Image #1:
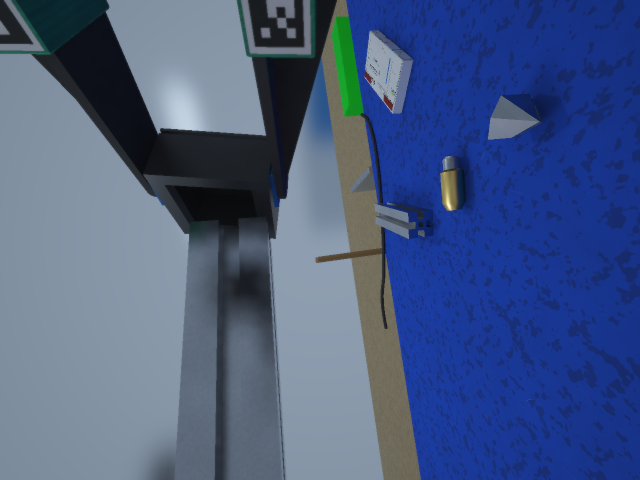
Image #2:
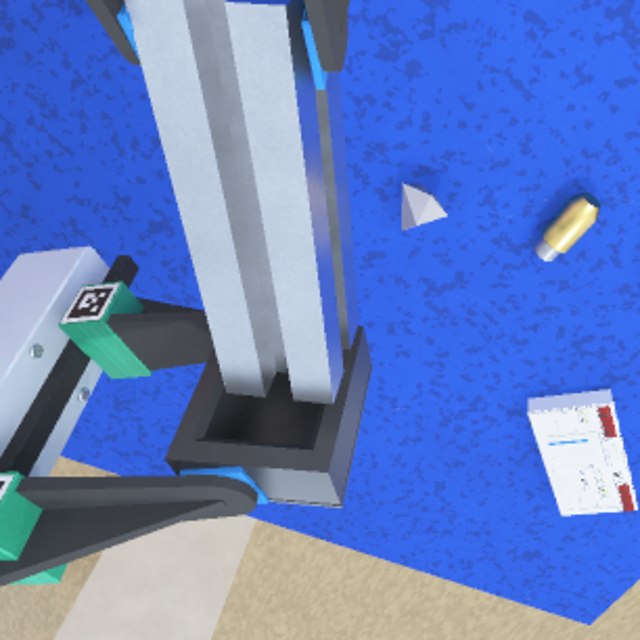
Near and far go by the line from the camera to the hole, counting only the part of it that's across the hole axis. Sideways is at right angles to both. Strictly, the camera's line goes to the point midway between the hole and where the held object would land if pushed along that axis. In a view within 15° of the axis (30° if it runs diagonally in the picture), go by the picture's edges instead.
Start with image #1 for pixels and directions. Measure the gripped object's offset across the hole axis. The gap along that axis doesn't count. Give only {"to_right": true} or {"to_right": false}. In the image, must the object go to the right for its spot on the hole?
{"to_right": false}
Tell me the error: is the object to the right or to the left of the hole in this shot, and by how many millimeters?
To the right, 8 millimeters
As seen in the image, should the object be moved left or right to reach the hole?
Left
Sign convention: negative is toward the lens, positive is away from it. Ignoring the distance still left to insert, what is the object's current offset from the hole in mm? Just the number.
5
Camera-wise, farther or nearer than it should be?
Farther
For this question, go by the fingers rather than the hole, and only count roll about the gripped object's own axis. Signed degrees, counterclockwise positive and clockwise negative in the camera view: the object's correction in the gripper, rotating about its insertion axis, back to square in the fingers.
5.3°
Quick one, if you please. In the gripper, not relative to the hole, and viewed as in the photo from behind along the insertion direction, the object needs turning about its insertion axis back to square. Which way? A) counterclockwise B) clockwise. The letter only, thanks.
A
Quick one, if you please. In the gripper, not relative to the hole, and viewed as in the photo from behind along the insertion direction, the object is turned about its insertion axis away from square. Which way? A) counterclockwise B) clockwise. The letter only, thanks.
B
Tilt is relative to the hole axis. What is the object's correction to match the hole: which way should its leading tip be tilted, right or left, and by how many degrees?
Right, 9.3 degrees
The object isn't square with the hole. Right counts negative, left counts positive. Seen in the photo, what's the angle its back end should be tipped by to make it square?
9.3°
